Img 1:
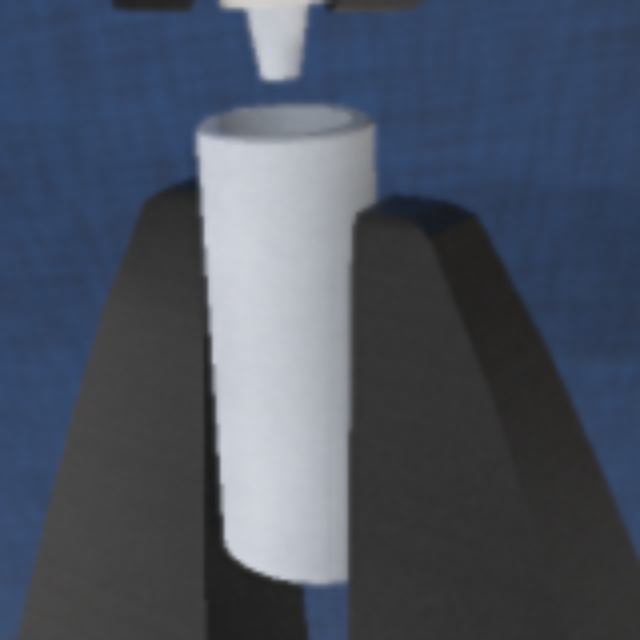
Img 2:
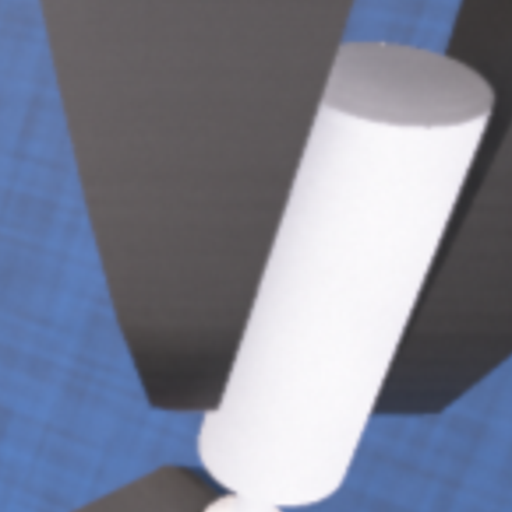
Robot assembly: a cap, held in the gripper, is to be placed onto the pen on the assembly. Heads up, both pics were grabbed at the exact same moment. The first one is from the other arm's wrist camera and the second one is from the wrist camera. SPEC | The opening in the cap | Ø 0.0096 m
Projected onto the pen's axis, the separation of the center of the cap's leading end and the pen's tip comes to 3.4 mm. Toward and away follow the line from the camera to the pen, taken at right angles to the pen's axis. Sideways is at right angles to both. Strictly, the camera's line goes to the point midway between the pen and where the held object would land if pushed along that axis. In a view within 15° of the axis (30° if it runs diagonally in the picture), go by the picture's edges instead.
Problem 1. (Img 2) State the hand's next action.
It's lined up and straight, so push it straight on.
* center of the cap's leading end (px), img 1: (283, 120)
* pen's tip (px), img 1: (280, 76)
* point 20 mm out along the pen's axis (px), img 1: (294, 332)
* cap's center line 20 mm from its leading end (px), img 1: (296, 373)
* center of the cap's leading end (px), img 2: (270, 456)
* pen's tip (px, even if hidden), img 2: (261, 483)
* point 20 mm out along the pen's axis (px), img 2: (321, 300)
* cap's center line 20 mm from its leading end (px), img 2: (334, 263)
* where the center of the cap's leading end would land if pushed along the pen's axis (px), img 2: (261, 483)
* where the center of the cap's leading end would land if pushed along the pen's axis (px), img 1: (280, 76)
